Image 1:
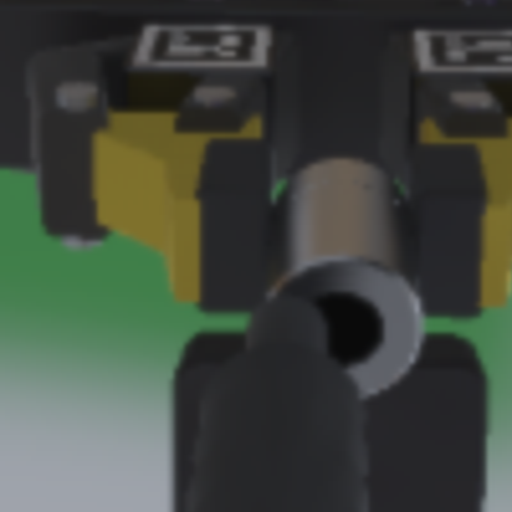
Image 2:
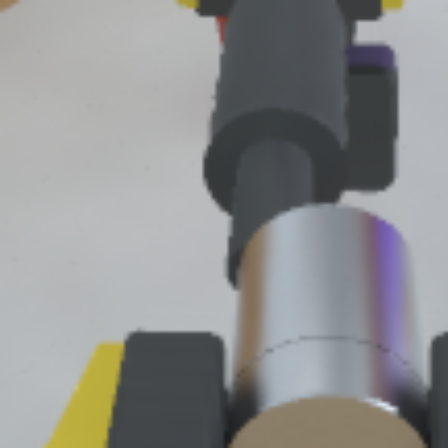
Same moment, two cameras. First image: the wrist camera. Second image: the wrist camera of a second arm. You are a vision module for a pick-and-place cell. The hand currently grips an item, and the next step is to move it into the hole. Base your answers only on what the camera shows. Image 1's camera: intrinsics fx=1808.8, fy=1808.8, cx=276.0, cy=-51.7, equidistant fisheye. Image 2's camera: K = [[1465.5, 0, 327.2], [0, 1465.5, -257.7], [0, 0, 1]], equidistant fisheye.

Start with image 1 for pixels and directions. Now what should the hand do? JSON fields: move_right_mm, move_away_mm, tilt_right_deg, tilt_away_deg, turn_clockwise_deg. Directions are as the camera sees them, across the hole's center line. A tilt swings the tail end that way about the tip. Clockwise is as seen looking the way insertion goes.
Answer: {"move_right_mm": 5.0, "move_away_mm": 0.1, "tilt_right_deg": 0, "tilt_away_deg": 1, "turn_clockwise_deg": 0}
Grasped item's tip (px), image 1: [286, 328]
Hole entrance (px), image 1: [341, 330]
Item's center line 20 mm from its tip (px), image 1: [281, 436]
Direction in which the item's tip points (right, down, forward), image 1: [0.02, -0.24, 0.97]
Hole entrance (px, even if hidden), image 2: [327, 273]
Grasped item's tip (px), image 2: [267, 272]
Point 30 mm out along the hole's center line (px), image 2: [327, 99]
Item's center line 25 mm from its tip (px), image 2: [278, 127]
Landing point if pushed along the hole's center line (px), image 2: [267, 274]
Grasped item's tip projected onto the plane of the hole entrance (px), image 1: [286, 327]

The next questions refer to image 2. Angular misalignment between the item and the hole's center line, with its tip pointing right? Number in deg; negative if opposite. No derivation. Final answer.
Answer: 0

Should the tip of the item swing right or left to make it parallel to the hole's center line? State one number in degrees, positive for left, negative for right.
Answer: 0
